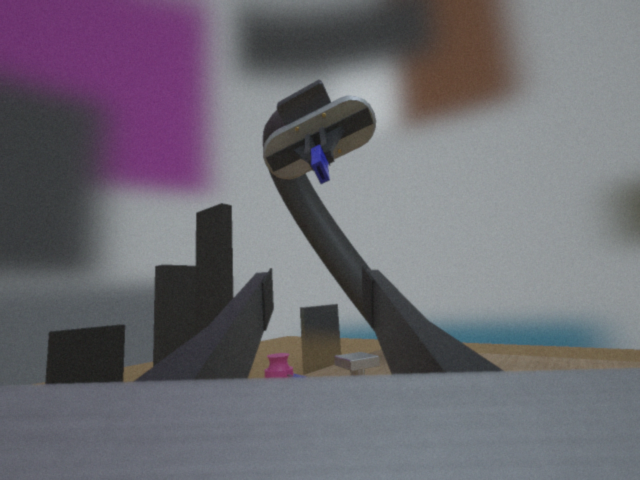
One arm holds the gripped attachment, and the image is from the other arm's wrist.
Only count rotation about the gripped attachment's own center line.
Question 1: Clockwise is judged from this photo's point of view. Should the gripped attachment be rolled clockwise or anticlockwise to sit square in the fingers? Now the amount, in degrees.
0.0°

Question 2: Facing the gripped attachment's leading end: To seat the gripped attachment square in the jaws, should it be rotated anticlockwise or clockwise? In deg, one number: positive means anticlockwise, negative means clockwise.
0.0

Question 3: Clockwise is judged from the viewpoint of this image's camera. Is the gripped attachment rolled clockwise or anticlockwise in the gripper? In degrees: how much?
0.0°

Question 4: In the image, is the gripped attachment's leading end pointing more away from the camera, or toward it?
toward
